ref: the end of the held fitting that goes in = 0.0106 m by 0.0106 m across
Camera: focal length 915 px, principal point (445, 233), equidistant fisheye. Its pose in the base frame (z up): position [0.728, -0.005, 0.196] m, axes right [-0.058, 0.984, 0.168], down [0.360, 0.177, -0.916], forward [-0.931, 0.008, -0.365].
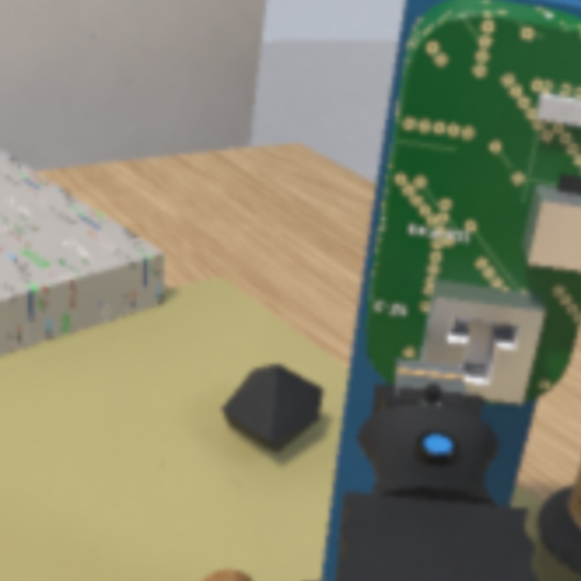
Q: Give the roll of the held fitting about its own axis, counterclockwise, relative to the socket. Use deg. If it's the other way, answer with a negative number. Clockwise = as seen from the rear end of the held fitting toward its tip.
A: 1
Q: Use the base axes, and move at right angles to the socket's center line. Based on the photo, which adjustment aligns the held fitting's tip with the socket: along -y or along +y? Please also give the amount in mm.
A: +y, 8.8 mm
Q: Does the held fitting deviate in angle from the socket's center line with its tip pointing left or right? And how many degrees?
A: 0°
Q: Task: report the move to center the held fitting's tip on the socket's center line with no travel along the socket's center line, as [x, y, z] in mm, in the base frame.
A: [-0.9, 8.8, 3.6]
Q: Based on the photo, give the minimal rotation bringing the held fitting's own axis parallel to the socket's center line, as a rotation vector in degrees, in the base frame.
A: [0, 0, 0]
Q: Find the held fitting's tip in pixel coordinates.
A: (426, 389)
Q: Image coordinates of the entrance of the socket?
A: (480, 352)
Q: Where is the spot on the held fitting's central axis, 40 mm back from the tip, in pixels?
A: (433, 556)
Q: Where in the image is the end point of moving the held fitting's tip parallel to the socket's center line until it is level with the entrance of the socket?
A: (425, 364)
